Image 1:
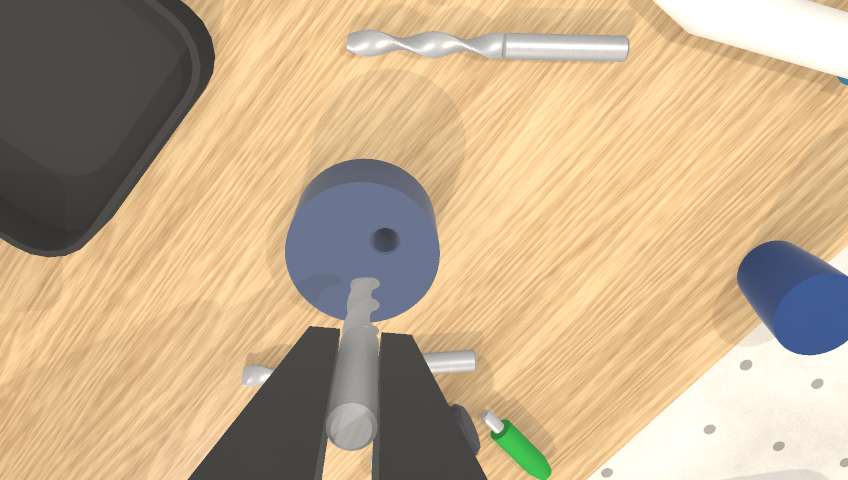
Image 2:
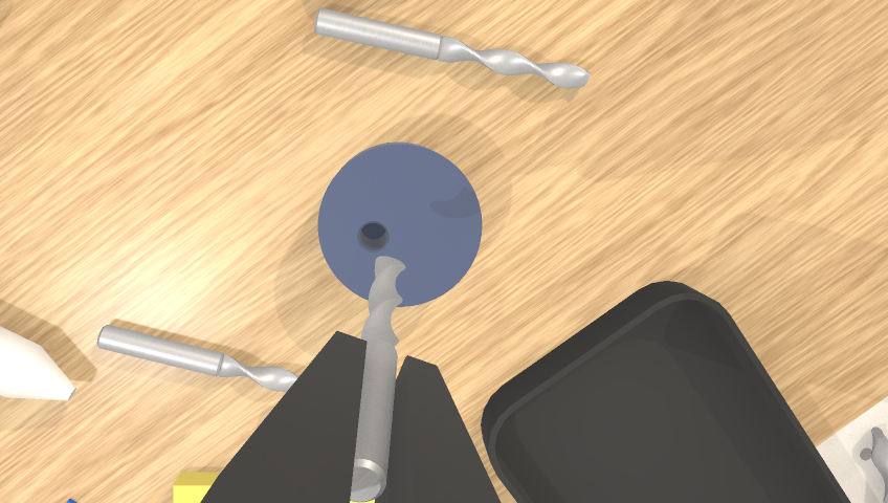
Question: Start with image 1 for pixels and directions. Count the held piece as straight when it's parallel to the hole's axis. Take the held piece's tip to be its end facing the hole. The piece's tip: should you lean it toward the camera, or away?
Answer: toward
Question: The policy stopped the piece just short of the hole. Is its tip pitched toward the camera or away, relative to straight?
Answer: Its tip is pitched away from the camera.
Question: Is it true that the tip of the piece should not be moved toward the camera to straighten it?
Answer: No
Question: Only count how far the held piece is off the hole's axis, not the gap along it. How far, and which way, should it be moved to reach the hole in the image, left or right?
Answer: 5.8 mm right
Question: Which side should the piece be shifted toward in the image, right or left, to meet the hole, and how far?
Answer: Right, 5.8 mm
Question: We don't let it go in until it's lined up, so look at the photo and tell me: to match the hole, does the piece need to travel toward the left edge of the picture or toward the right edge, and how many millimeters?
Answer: Toward the right edge, 5.8 mm
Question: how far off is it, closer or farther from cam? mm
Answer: closer, 0.6 mm
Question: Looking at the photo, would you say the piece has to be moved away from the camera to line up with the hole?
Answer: Yes
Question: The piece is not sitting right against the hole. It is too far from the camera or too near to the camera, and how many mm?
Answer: Too near to the camera, by 0.6 mm.
